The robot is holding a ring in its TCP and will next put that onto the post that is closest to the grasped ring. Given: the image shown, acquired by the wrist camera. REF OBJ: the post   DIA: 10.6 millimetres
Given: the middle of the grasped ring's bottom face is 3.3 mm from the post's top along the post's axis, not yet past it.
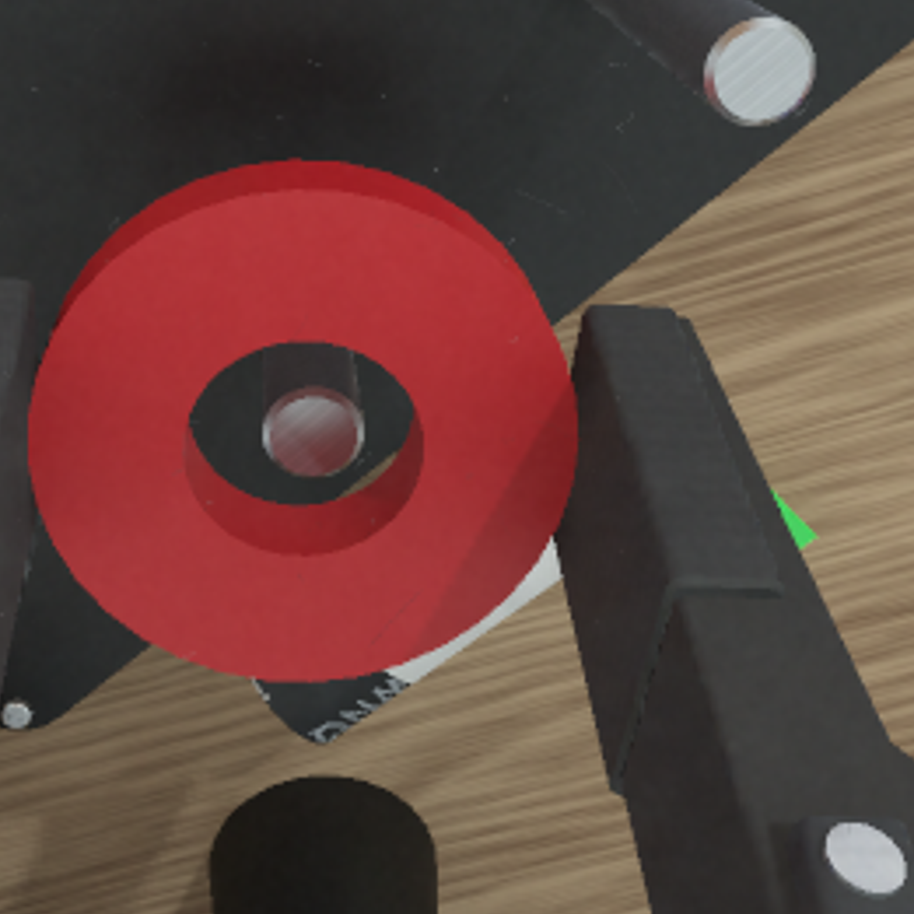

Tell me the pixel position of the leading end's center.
x=300, y=406

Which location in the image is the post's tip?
x=313, y=436

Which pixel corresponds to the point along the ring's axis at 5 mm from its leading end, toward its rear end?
x=302, y=429

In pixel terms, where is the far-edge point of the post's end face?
x=316, y=475

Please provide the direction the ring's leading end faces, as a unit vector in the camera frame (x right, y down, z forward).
[-0.02, -0.33, 0.95]

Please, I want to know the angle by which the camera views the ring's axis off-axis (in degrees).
26.8

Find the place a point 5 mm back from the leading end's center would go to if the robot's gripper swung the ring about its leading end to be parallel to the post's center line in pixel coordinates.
x=302, y=429

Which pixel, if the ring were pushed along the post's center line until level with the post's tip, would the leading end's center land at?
x=299, y=391

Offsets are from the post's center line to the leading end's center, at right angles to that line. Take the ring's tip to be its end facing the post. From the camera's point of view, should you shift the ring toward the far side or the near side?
The far side
